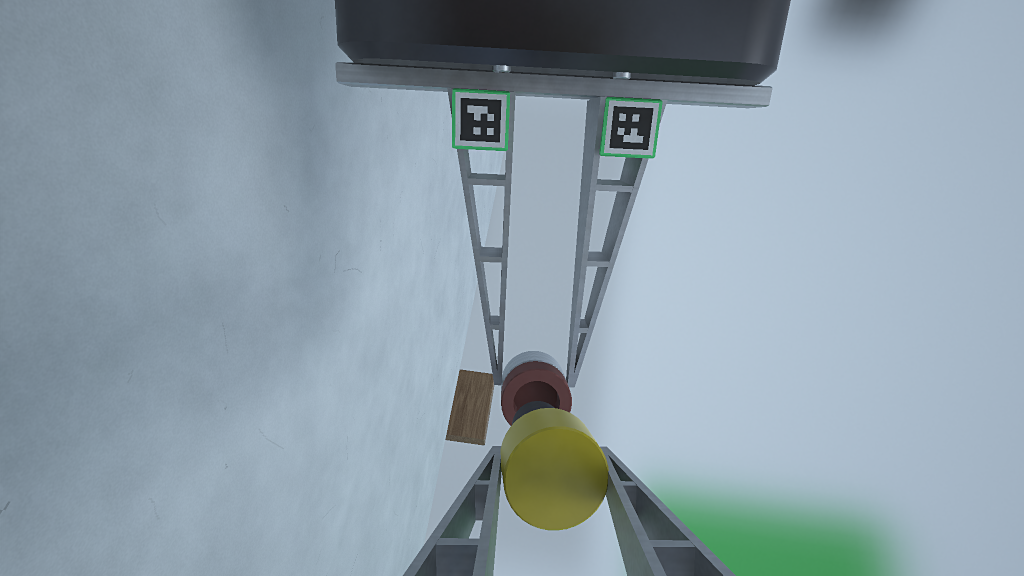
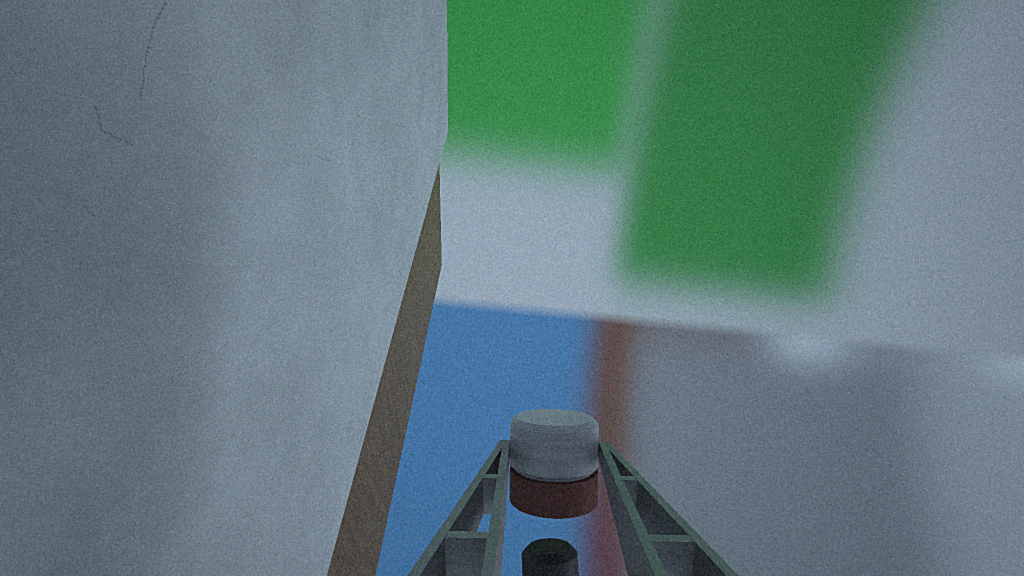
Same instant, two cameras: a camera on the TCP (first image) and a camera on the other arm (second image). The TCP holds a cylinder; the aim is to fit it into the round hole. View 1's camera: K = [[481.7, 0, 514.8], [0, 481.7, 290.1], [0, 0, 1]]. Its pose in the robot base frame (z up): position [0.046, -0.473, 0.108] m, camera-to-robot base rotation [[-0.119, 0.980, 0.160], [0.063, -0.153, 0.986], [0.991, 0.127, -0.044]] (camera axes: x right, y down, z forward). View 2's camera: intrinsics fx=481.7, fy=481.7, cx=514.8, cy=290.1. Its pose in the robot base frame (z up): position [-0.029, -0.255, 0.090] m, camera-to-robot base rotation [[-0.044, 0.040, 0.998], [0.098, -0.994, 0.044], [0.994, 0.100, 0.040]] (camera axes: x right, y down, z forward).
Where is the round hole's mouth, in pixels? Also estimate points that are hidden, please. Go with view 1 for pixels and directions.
[536, 403]
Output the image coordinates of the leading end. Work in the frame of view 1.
[536, 423]
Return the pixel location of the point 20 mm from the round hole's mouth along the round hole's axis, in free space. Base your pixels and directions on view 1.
[540, 428]
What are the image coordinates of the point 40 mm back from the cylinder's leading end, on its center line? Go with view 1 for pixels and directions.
[556, 477]
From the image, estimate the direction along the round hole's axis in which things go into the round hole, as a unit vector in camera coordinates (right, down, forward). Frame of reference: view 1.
[-0.02, -0.16, 0.99]
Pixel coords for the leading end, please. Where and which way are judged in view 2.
[549, 545]
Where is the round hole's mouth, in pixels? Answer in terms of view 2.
[553, 500]
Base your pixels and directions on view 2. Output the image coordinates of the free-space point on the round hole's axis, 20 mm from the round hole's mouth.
[552, 570]
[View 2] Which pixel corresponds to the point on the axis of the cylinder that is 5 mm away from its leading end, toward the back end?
[549, 564]
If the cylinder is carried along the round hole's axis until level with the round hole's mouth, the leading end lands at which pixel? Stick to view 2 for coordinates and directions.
[549, 498]
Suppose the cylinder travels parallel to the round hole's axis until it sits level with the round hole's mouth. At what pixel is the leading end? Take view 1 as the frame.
[533, 406]
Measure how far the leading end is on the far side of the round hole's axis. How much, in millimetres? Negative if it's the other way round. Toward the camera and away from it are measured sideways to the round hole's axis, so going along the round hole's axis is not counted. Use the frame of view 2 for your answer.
+1.4
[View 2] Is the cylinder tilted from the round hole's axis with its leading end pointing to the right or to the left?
left
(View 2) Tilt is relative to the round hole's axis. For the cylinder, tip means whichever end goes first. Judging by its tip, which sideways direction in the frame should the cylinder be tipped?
Right
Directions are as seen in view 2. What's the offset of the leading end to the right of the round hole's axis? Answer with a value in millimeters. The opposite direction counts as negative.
-1.1
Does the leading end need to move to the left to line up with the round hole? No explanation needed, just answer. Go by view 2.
no
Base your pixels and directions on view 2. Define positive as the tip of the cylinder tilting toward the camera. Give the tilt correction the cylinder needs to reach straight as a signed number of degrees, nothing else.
6
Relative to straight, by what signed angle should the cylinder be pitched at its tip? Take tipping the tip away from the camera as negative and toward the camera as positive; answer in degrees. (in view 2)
+6°
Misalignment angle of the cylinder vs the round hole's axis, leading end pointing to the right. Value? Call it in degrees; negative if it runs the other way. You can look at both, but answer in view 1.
-4
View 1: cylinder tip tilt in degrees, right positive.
-4
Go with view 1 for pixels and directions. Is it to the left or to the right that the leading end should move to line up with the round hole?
right
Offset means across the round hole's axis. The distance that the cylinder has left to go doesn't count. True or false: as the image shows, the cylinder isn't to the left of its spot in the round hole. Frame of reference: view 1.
False
